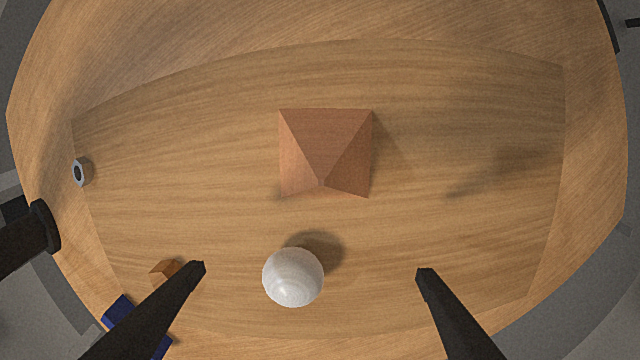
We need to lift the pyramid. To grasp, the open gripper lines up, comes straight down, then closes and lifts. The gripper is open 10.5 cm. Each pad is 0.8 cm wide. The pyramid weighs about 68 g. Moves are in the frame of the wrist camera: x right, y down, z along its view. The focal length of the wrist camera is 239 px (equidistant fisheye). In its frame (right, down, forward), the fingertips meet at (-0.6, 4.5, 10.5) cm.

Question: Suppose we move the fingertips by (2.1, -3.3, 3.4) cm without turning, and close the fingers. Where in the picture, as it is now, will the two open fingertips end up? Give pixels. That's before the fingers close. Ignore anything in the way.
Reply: (257, 199) and (428, 200)

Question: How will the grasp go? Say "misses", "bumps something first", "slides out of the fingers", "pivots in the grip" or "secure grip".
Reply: slides out of the fingers

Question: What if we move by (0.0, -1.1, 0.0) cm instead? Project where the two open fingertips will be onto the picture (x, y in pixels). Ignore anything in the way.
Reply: (203, 246) and (417, 252)

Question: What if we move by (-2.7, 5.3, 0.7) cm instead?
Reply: (185, 331) and (353, 352)

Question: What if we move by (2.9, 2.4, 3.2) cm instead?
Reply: (273, 287) and (434, 284)
